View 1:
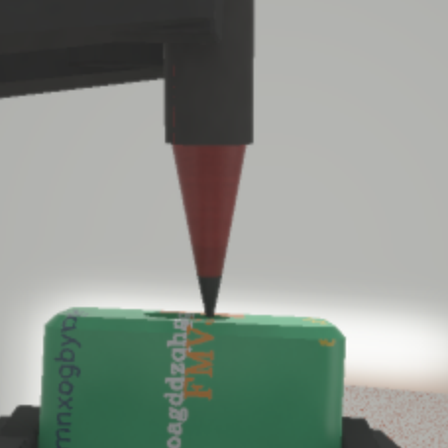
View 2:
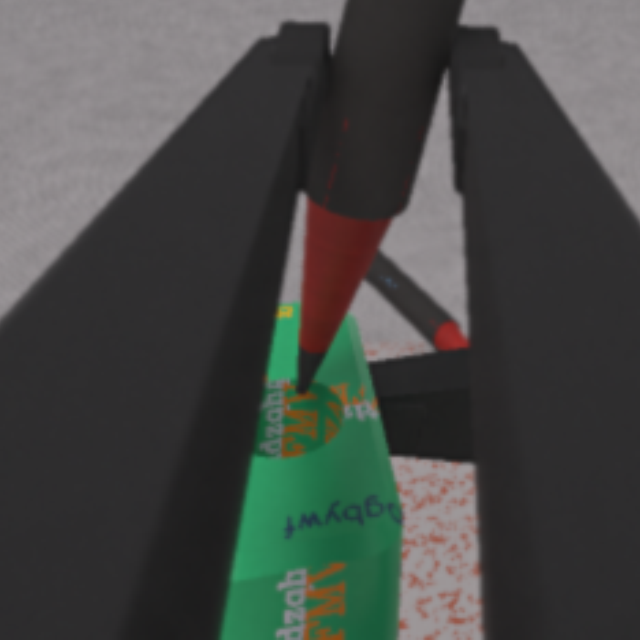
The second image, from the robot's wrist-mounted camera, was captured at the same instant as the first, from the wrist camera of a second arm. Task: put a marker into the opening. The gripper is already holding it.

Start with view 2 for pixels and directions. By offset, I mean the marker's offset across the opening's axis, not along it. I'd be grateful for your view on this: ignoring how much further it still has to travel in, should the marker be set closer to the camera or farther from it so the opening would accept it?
closer
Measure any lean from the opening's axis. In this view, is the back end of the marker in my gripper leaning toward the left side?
No
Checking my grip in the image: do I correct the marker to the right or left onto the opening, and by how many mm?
Left, 1.8 mm
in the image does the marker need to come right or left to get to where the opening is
left
